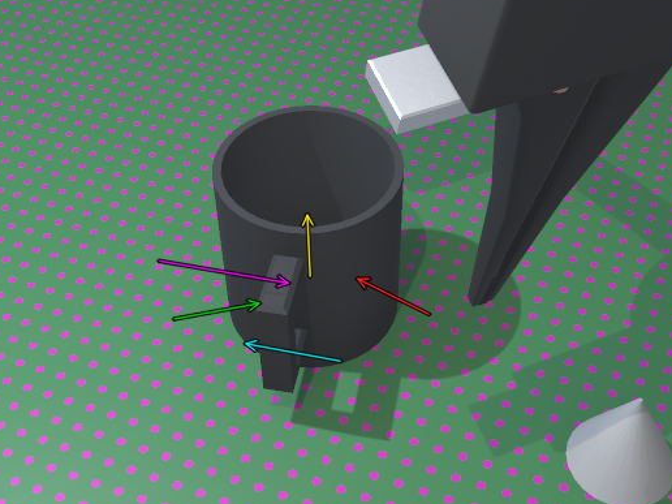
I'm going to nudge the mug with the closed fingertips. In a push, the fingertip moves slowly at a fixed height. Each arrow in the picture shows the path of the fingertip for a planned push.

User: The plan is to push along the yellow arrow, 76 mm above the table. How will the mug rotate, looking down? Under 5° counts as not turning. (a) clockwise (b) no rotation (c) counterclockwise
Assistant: b
